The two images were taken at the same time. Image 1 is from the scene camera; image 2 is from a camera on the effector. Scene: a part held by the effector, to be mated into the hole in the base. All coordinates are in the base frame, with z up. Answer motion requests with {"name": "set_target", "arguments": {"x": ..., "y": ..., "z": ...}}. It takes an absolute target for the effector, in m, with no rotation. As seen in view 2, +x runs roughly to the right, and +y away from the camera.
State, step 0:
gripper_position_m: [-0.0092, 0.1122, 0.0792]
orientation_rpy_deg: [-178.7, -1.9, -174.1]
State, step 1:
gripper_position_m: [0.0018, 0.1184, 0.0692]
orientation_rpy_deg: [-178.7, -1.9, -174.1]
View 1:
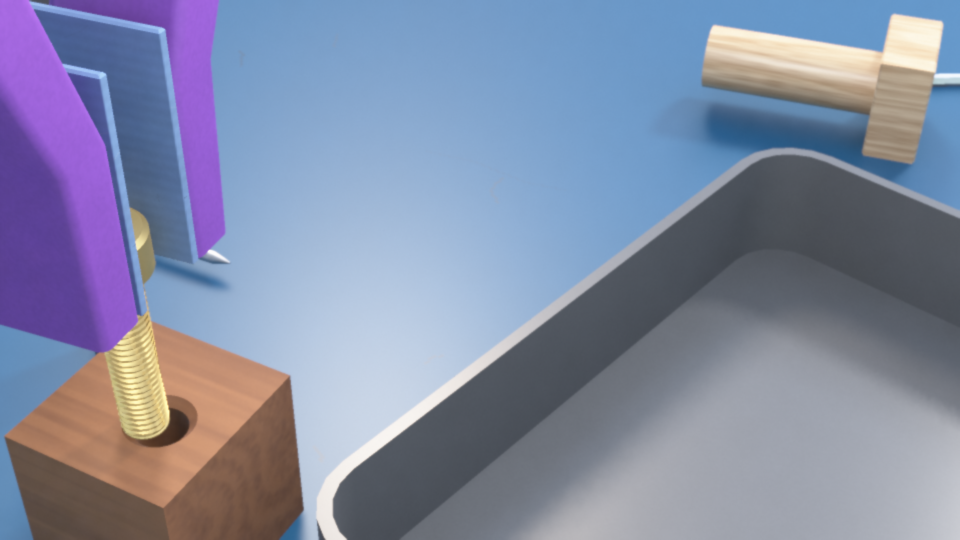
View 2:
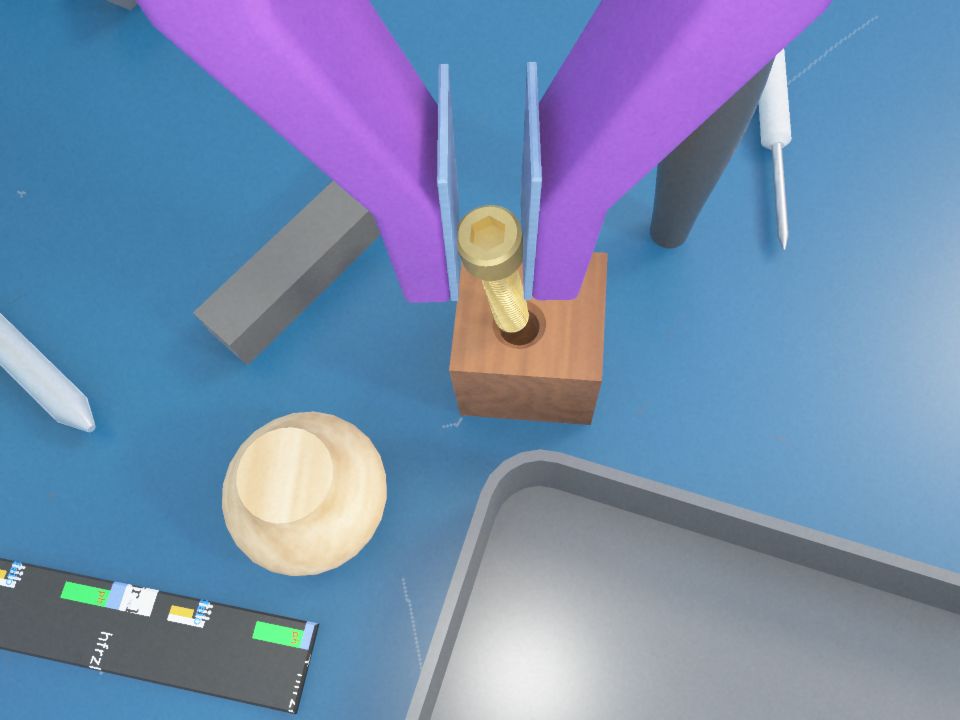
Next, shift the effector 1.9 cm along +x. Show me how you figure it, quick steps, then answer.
Now at [0.0018, 0.1184, 0.0692]
Move by [0.0190, 0.0000, 0.0000]
x: 0.0018 + 0.0190 = 0.0208
y: 0.1184 + 0.0000 = 0.1184
z: 0.0692 + 0.0000 = 0.0692
=> {"name": "set_target", "arguments": {"x": 0.0208, "y": 0.1184, "z": 0.0692}}
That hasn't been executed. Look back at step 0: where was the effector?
[-0.0092, 0.1122, 0.0792]
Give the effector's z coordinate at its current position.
0.0692
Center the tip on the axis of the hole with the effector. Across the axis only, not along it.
{"name": "set_target", "arguments": {"x": 0.0036, "y": 0.1170, "z": 0.0692}}
